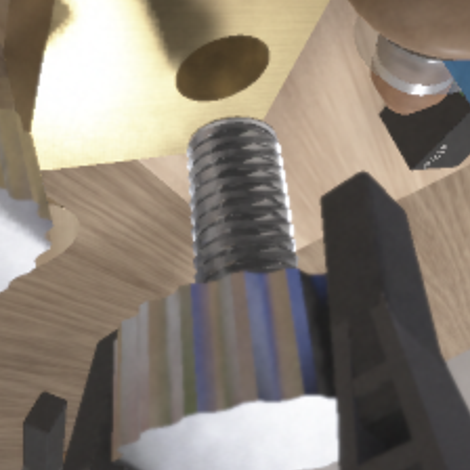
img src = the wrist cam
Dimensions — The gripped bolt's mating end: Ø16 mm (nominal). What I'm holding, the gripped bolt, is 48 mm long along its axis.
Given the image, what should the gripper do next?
Swing the gripped bolt's tail end 13° right and 8° away from the camera, pivoting on its tip. Move the gripped bolt 3 mm right and 4 mm toward the camera. Then guide it straight in.
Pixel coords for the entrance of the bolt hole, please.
(223, 69)
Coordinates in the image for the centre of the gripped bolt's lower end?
(232, 142)
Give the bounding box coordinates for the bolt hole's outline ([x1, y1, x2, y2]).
[175, 35, 269, 101]
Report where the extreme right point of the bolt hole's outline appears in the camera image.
(269, 50)
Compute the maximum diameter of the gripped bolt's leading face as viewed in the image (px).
84
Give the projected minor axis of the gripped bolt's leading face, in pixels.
49
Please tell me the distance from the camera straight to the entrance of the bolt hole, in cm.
12.2 cm
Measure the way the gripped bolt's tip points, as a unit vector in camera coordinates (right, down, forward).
[-0.12, -0.76, 0.63]
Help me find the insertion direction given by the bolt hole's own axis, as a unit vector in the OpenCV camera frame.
[-0.36, -0.77, 0.53]
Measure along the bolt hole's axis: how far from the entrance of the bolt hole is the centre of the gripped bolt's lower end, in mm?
12 mm
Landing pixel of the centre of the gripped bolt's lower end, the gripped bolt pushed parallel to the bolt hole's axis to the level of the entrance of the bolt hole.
(211, 89)
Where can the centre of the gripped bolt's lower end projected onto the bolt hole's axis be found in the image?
(246, 122)
